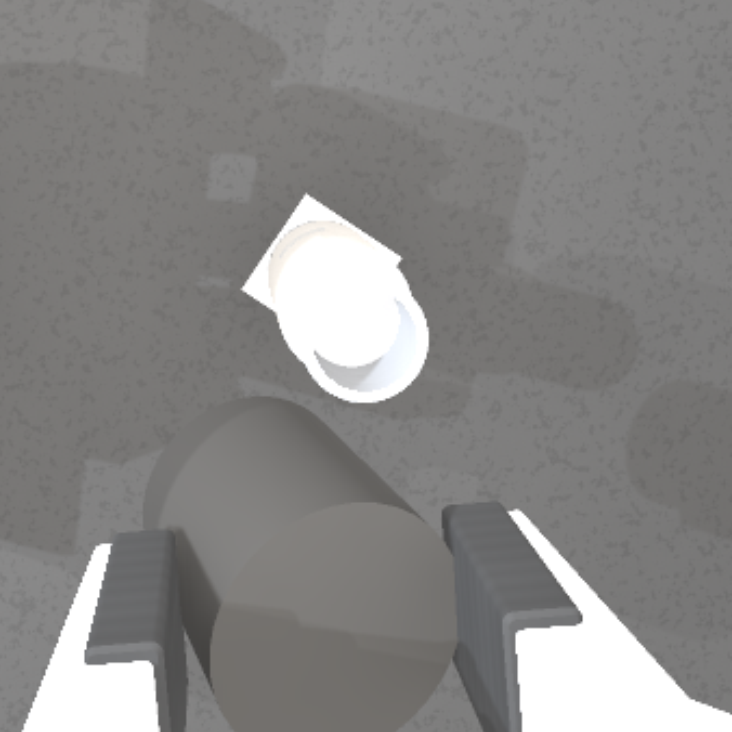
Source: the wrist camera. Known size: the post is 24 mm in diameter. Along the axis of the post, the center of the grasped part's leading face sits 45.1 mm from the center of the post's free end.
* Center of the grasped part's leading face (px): [247, 499]
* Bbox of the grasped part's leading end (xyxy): [142, 395, 345, 600]
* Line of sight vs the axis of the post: 16°
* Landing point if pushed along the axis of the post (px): [239, 402]

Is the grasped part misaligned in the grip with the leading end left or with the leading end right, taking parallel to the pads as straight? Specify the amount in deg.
17° left

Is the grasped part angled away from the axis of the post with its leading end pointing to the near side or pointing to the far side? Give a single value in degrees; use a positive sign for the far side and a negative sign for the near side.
-11

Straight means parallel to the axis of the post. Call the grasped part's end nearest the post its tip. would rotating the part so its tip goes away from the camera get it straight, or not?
yes

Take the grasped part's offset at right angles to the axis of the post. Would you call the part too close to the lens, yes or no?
No

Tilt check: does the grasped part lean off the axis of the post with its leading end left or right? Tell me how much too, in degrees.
15° left

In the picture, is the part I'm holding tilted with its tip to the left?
Yes
